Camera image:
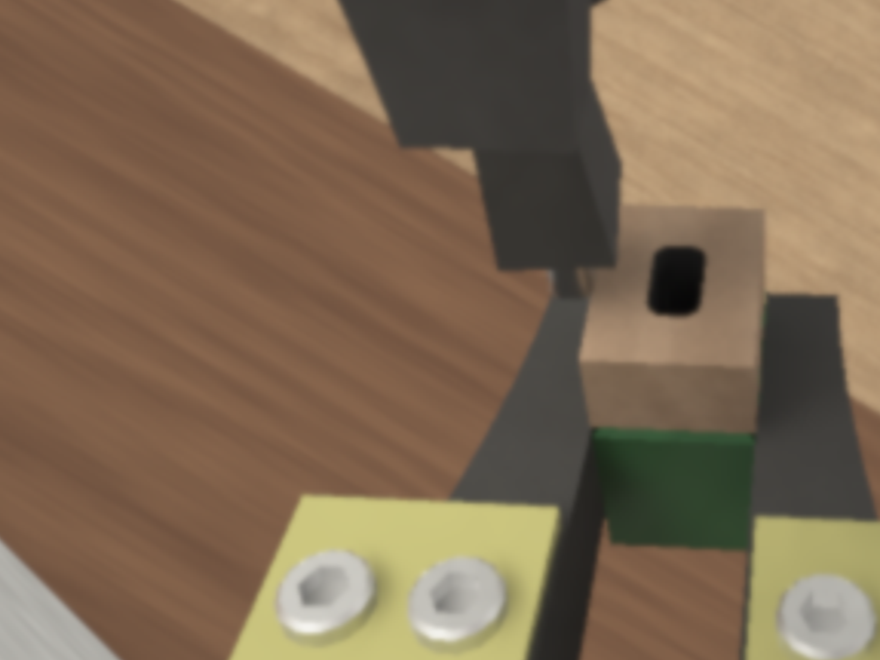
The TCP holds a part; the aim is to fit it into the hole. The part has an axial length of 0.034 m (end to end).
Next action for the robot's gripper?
Tilt the part's tail end 3° right and 10° away from the camera, pivoting on its tip. Turn it 4° clockwise, as seen from its tail end. Shift the part 7 mm right and 1 mm towards the camera. Then slide it straight in.

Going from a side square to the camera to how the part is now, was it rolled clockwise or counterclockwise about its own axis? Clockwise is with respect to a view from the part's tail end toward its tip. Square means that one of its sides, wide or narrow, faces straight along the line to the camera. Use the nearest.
clockwise

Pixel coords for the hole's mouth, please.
(676, 280)

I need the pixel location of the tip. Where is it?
(576, 267)

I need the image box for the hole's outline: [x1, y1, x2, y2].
[645, 245, 706, 316]

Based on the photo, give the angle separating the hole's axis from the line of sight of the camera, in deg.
40°

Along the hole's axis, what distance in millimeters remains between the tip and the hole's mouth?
1 mm

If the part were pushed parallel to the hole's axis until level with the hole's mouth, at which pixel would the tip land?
(578, 278)

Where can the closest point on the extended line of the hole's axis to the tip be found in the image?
(675, 268)
